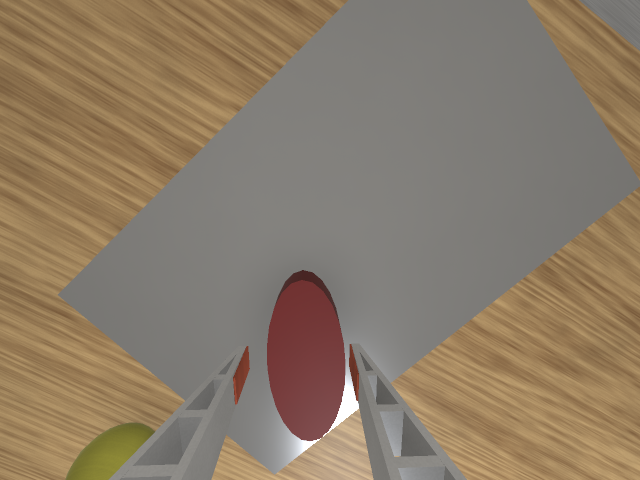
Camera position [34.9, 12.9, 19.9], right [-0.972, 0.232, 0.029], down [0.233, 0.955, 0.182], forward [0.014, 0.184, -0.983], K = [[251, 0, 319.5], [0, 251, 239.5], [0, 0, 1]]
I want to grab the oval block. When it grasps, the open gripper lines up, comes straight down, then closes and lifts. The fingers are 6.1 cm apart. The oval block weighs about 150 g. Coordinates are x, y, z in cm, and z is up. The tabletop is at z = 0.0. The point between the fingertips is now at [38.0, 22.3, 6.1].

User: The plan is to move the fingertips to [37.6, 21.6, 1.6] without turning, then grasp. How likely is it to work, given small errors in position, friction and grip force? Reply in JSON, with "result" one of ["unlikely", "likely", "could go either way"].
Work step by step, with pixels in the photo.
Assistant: Open fingertips: [266, 311] and [344, 309]
Their height above the table: 1.6 cm
Way in: clear.
The fingers overlap it by 0.9 cm from their tips.
Width at the pads: 5.2 cm
Once gripped, the pads press on it about 15° from head-on.
Weight: about 150 g
Center of mass: [306, 356], 4.2 cm horizontally from the middle of where it's gripped
The pads can hold that.
Answer: {"result": "likely"}
